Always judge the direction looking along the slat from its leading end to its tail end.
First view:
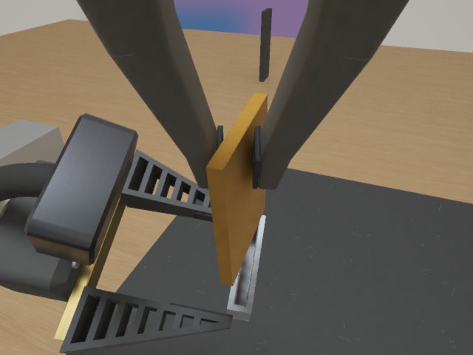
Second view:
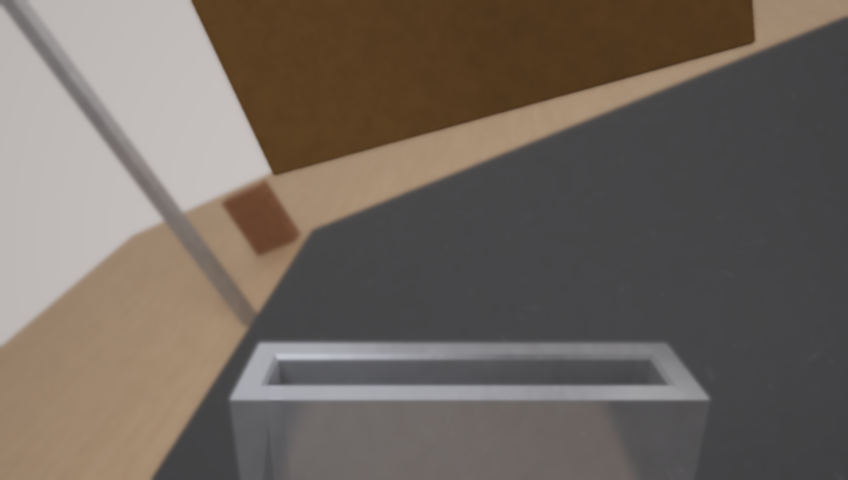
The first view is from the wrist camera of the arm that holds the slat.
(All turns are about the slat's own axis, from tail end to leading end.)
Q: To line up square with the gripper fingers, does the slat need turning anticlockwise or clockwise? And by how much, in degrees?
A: Clockwise, 19 degrees
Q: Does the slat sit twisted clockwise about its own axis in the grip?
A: No
